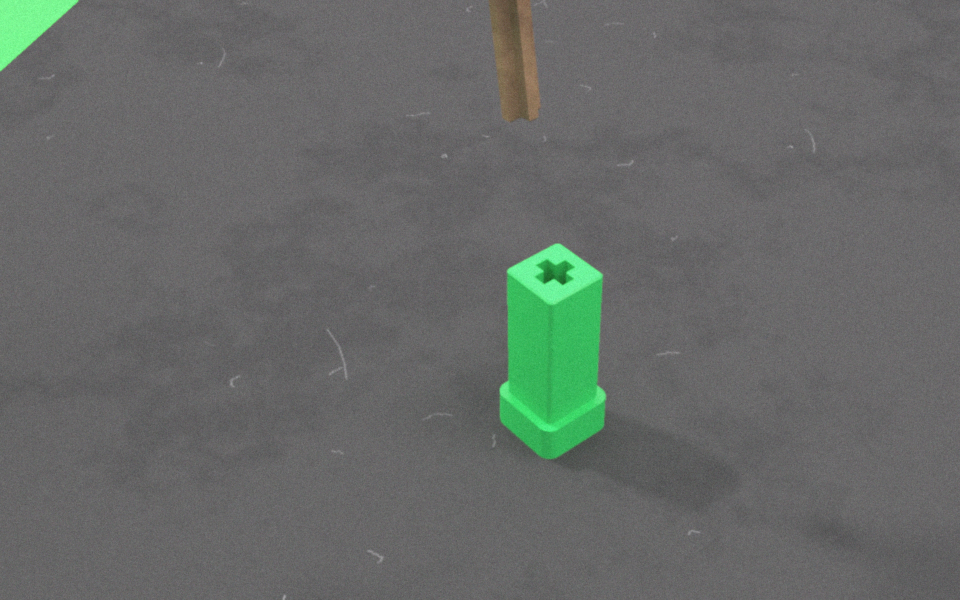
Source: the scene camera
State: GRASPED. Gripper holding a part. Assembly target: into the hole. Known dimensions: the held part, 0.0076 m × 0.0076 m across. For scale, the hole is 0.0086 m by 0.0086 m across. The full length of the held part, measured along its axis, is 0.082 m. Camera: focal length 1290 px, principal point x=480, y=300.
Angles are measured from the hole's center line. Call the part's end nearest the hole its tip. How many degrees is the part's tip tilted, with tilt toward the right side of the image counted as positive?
6°
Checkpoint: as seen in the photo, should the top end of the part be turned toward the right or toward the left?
right
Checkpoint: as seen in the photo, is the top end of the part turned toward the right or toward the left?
left
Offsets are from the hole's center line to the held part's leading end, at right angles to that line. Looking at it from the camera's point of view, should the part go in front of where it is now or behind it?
front
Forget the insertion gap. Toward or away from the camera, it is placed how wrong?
Too far away from the camera
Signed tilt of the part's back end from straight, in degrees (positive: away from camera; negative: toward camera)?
+6°
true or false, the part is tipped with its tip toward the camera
true
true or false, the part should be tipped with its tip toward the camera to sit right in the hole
false
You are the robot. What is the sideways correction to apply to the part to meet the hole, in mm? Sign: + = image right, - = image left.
+6.8 mm
